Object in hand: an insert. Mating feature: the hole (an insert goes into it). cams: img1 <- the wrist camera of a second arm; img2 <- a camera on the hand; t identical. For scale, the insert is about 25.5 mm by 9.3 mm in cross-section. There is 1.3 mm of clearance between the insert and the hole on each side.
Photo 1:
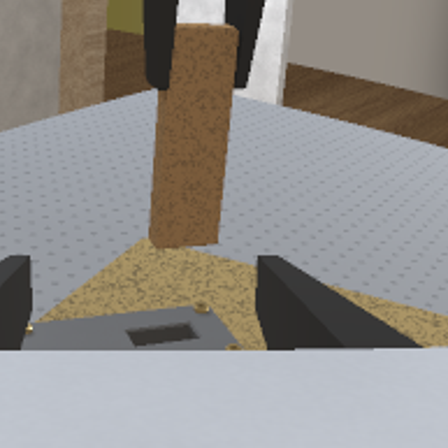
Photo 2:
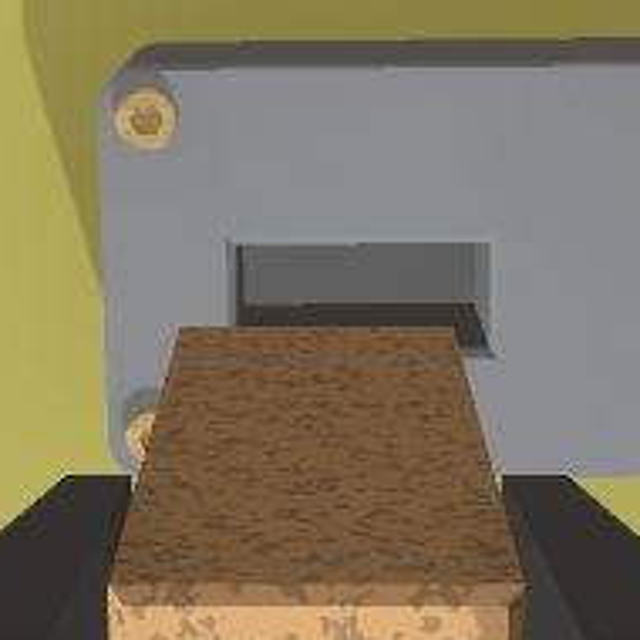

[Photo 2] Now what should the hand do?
Move the insert 5 mm to the right. Then push it straight in.
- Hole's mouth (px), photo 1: (163, 333)
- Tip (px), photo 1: (182, 243)
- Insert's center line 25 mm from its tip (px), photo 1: (188, 183)
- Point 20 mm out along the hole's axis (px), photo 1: (166, 290)
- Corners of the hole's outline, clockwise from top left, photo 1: (126, 330), (189, 322), (199, 337), (135, 345)
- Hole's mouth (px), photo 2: (363, 298)
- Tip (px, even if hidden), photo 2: (316, 372)
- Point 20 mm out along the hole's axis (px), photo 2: (366, 333)
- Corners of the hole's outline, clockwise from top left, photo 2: (234, 245), (491, 243), (490, 349), (236, 352)
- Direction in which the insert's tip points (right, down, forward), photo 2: [0.00, -0.27, 0.96]
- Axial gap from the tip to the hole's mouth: 41 mm
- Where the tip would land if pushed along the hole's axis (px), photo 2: (316, 296)
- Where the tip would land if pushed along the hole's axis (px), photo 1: (174, 332)
